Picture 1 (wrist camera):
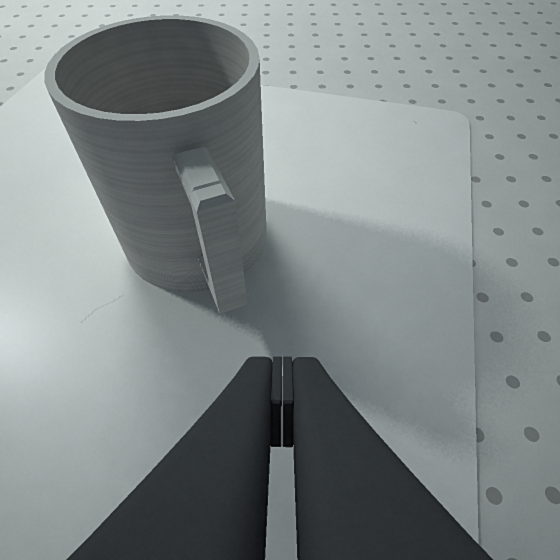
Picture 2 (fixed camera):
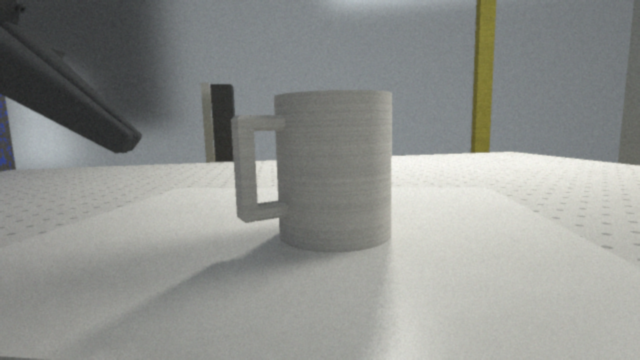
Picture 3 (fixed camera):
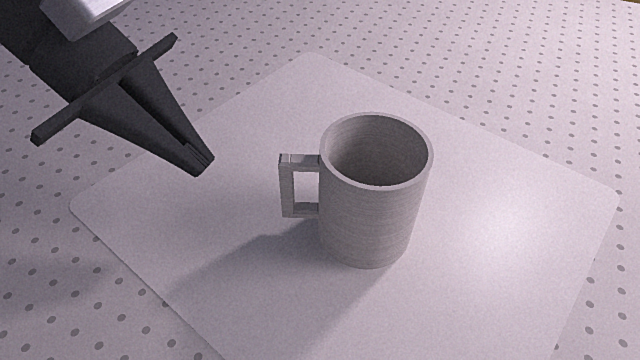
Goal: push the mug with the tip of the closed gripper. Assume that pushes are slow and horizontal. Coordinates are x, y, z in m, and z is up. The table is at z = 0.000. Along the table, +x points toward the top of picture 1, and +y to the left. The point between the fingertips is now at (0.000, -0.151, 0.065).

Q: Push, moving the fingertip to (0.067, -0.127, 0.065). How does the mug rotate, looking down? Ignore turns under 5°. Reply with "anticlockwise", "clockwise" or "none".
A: none

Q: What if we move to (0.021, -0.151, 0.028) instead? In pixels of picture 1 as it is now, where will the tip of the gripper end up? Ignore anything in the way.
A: (281, 362)

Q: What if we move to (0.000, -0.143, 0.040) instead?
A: (254, 409)
